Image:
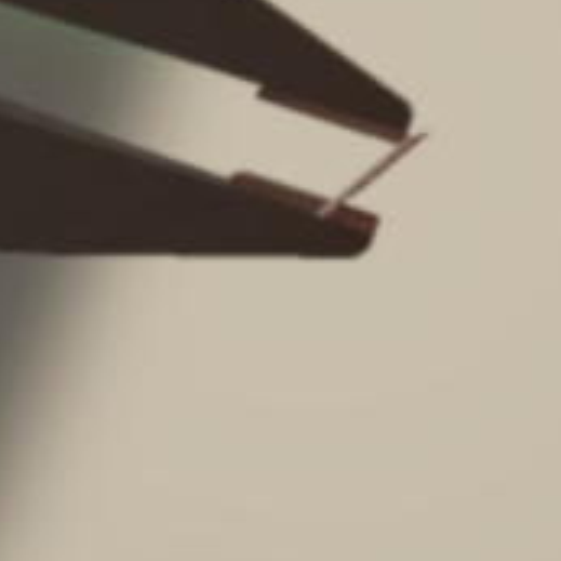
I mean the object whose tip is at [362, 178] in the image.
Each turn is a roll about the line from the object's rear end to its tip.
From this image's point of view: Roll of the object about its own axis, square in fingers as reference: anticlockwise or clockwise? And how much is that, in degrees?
Clockwise, 32.0 deg
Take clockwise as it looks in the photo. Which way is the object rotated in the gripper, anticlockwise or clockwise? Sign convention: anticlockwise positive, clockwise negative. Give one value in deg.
-32.0
